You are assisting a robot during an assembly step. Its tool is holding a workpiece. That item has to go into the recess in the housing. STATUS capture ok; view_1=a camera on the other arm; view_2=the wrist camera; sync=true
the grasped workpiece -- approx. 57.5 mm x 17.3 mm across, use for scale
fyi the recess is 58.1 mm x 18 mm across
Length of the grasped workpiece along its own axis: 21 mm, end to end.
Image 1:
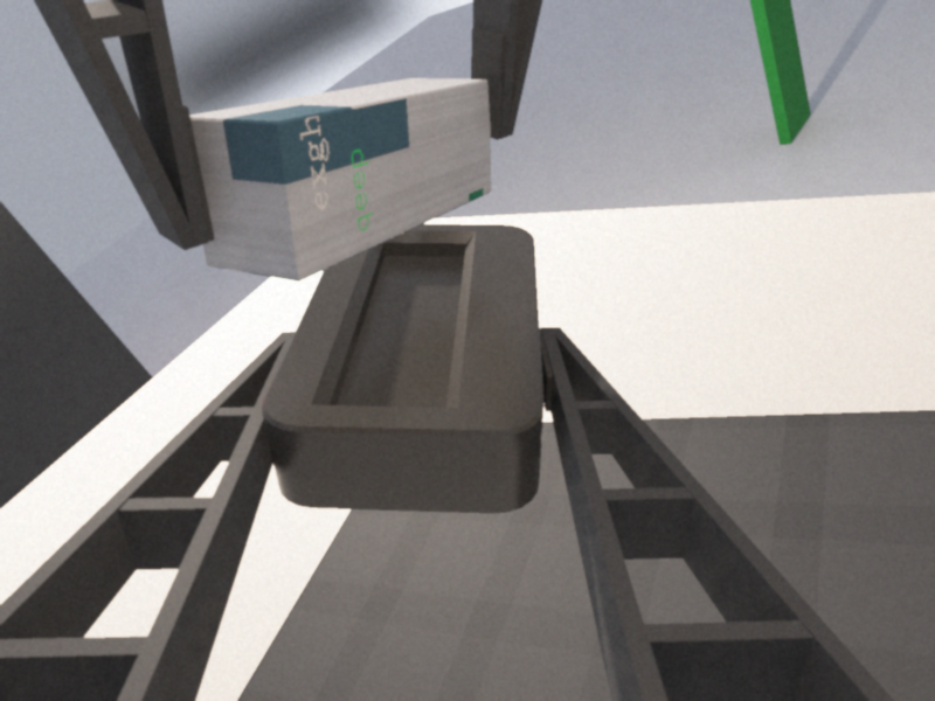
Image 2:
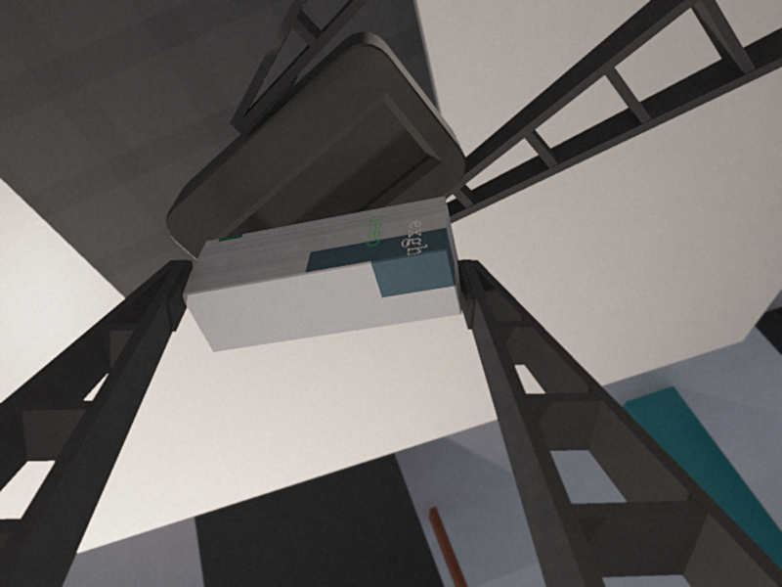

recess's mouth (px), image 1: (408, 301)
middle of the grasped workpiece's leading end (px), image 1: (370, 224)
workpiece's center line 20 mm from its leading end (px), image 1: (359, 101)
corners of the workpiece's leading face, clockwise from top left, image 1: (207, 267), (417, 186), (491, 192), (299, 283)
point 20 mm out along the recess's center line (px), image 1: (401, 197)
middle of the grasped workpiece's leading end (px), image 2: (332, 249)
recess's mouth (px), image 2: (319, 206)
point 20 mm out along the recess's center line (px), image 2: (315, 242)
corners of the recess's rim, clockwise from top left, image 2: (213, 249), (384, 104), (431, 160), (263, 292)
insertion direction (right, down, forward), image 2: [-0.06, -0.54, 0.84]
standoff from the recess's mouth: 15.1 mm
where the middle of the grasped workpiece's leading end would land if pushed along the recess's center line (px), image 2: (334, 222)
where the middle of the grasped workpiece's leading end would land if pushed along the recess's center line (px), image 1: (377, 301)
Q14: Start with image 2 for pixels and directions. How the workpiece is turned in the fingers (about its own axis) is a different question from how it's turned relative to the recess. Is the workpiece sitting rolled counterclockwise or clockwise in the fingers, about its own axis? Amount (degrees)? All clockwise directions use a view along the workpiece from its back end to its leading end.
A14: counterclockwise, 15.6°
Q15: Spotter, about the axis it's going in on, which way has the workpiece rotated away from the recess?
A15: Clockwise
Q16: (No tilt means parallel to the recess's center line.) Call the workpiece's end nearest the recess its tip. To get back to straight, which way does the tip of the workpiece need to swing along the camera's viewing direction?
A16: Away from the camera
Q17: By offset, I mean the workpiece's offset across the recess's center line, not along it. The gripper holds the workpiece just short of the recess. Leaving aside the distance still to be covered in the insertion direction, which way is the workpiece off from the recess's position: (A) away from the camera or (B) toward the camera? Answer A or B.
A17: A
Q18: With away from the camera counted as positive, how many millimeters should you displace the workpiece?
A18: -4.0 mm
